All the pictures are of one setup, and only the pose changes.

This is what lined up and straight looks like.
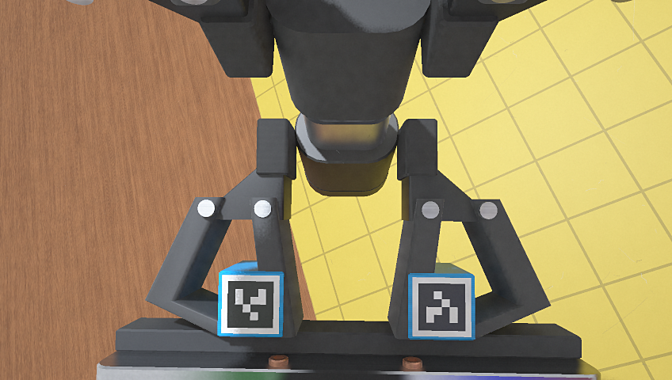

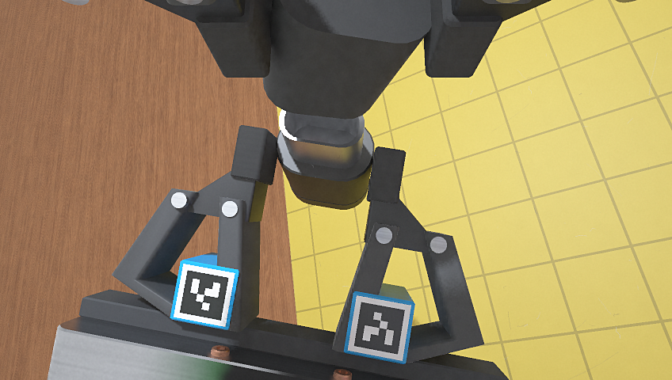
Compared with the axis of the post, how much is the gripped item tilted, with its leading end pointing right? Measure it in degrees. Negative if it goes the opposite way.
-14
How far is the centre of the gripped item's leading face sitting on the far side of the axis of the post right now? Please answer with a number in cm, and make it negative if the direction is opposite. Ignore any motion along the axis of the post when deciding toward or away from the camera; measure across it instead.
0.3
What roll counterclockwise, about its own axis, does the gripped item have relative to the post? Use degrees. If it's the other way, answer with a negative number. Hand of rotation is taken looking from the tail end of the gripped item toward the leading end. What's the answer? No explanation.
9
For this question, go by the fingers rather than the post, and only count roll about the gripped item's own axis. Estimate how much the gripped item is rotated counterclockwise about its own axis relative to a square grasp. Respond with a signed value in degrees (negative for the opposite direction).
0
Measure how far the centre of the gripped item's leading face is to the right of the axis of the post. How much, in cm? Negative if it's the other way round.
0.1
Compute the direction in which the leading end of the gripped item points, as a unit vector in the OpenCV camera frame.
[-0.23, 0.22, 0.95]
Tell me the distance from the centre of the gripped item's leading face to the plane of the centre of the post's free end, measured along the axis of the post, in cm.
1.5 cm

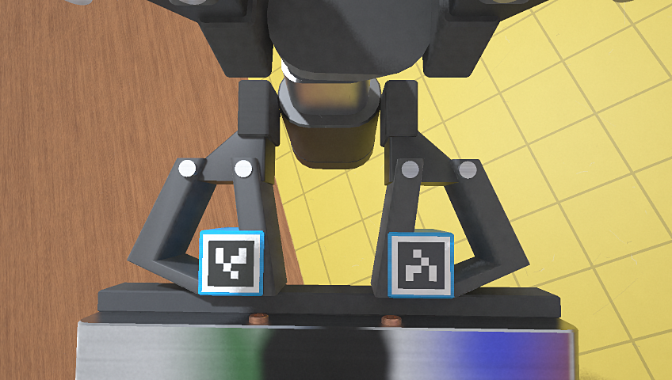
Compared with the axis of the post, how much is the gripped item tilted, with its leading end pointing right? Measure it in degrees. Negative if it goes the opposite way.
-4
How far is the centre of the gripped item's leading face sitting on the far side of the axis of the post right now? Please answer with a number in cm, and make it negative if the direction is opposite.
0.0
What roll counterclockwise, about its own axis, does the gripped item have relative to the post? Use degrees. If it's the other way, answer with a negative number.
0
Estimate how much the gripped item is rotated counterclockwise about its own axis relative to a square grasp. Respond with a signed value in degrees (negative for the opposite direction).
-1
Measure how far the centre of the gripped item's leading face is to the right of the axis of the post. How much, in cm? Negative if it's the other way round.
0.3
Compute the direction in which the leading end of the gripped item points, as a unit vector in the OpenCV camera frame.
[-0.08, -0.22, 0.97]
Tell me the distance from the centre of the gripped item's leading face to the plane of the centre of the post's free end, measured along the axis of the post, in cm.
0.7 cm

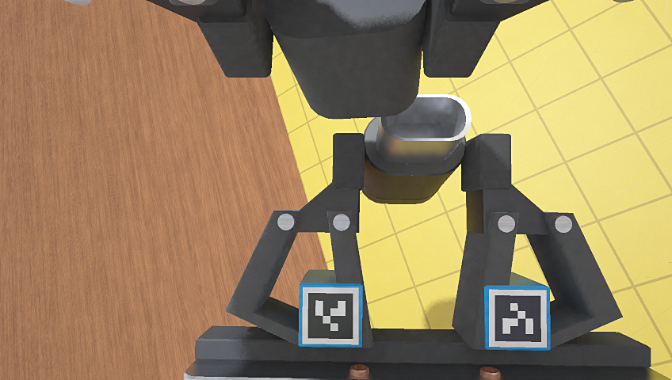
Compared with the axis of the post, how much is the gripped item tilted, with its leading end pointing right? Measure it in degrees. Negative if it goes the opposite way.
7
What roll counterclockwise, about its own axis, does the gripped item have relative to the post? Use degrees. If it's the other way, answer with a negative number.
0
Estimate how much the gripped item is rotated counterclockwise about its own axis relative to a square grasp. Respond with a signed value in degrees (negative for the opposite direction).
0
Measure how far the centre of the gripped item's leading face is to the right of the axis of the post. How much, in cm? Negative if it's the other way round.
-1.8
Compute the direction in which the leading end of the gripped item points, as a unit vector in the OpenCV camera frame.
[0.15, 0.24, 0.96]
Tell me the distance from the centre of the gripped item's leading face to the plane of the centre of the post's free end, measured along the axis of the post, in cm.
1.0 cm

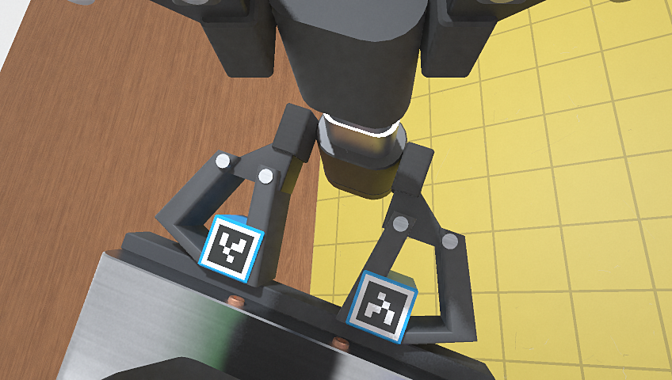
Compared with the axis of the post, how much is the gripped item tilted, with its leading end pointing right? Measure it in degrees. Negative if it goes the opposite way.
2
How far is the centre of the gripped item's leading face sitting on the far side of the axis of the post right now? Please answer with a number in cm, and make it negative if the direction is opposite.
-0.6
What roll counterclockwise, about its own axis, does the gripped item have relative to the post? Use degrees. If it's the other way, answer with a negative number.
-2
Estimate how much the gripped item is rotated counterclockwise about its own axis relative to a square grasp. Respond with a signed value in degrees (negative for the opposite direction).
-22
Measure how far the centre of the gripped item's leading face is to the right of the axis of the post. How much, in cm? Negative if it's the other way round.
-0.2
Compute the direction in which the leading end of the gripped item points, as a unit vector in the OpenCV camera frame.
[0.09, 0.28, 0.96]
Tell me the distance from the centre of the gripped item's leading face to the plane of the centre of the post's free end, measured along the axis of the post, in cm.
2.3 cm

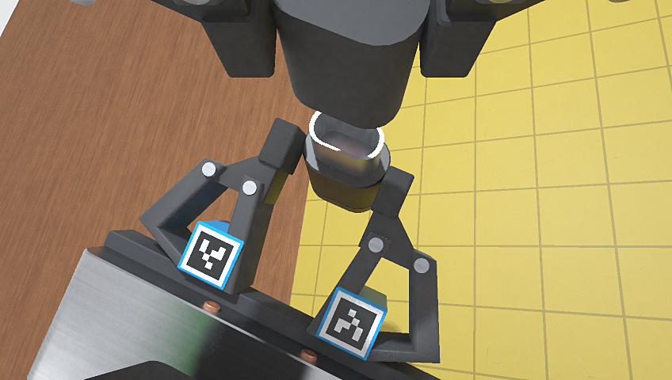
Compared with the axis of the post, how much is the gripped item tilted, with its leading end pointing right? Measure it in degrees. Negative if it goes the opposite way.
0
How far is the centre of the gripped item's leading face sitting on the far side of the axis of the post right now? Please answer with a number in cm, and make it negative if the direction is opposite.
0.0
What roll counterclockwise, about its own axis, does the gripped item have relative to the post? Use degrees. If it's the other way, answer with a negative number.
0
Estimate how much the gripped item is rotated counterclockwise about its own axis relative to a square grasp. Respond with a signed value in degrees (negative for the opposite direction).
-24
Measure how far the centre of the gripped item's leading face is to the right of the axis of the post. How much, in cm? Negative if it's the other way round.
0.0
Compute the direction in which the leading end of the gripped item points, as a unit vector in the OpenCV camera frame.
[0.02, 0.26, 0.96]
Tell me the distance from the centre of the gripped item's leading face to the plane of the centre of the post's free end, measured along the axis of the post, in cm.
2.8 cm

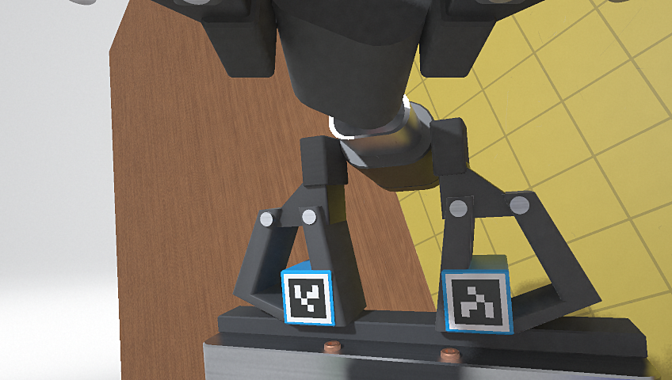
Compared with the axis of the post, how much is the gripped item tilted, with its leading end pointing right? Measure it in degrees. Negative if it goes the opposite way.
-20
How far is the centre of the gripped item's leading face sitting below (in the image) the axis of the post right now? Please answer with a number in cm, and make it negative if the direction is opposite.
0.0
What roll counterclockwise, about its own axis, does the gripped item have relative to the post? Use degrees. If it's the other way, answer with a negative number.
-25
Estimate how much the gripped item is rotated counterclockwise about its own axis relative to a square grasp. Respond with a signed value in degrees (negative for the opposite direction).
-25
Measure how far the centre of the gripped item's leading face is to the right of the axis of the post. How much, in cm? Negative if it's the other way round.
0.0
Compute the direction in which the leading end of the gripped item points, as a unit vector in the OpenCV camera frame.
[0.02, 0.26, 0.96]
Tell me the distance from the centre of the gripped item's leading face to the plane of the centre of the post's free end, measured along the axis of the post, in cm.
1.7 cm

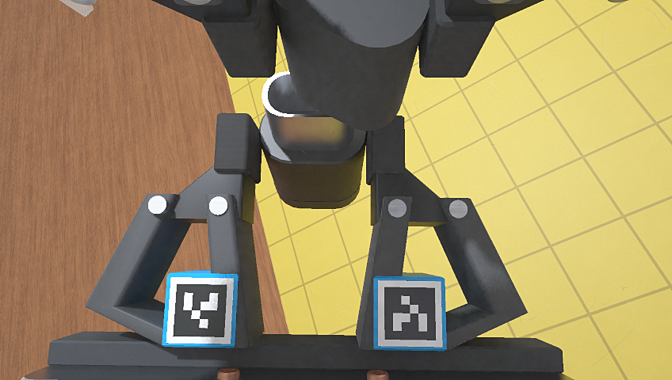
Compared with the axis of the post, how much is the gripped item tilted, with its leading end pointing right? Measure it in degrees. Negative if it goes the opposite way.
2
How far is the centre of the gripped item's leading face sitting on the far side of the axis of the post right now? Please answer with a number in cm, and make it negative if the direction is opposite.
0.0
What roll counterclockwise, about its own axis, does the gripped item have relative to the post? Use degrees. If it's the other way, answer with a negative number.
-28
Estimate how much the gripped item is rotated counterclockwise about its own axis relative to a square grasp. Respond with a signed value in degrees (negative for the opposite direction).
-28
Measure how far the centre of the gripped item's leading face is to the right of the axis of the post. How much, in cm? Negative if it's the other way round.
0.9
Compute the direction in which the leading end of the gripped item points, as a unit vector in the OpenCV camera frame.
[0.02, 0.26, 0.96]
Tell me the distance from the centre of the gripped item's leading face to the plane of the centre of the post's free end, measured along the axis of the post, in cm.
0.3 cm
